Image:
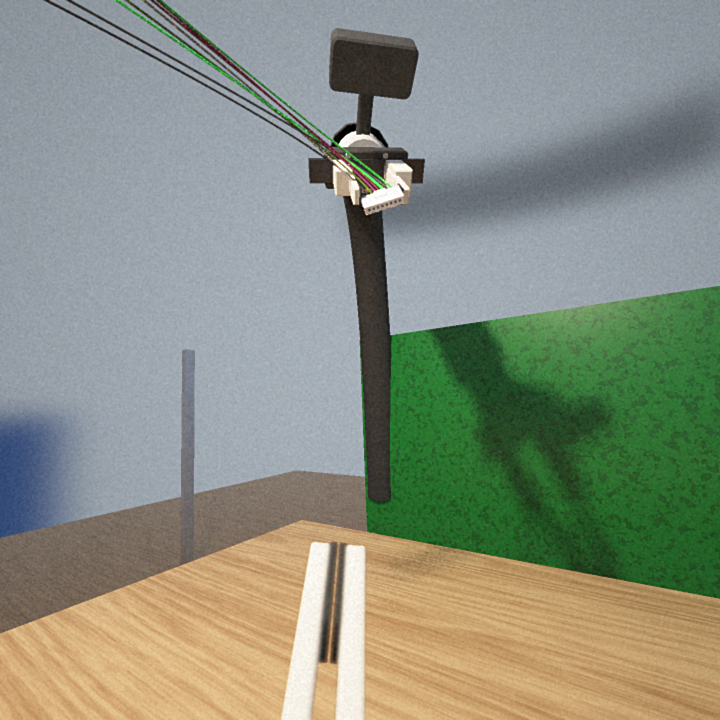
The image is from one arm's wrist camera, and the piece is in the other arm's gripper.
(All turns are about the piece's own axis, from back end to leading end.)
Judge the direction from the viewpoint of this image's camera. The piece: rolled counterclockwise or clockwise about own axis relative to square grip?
Counterclockwise
